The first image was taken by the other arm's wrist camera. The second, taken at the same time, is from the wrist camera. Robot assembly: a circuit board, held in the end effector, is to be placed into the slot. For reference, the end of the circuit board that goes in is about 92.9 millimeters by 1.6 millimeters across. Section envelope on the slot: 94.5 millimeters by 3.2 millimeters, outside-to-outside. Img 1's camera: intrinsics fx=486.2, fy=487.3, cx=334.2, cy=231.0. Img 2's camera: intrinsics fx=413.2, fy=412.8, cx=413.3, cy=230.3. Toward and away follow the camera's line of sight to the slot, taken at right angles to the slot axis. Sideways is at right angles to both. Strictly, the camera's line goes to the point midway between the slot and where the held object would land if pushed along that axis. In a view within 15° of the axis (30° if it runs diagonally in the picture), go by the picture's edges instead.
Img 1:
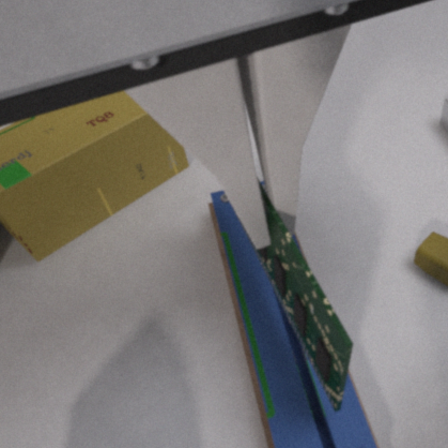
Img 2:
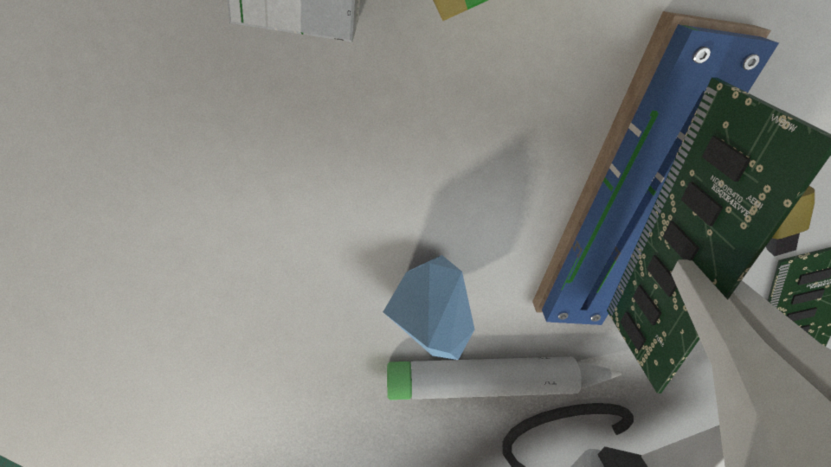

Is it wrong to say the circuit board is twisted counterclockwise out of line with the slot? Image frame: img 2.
No
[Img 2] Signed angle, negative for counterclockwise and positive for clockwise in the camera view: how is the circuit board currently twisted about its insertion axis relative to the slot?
-8°
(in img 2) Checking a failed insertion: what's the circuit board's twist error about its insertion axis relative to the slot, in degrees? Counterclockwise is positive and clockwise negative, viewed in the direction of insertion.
8°
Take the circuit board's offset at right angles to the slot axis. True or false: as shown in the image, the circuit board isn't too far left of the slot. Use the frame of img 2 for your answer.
True
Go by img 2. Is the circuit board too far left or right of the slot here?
right
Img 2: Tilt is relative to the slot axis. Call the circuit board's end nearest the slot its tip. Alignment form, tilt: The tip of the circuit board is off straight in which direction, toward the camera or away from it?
The tip is off straight by 3° toward the camera.
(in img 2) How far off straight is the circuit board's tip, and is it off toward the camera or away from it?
3°, toward the camera
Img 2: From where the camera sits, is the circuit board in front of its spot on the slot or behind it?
in front
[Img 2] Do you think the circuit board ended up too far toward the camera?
Yes
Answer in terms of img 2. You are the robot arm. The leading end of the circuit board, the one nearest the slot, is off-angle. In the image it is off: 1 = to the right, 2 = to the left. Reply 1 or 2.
2
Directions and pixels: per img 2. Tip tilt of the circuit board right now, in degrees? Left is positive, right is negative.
+2°
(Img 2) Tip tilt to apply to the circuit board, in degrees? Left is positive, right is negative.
-2°
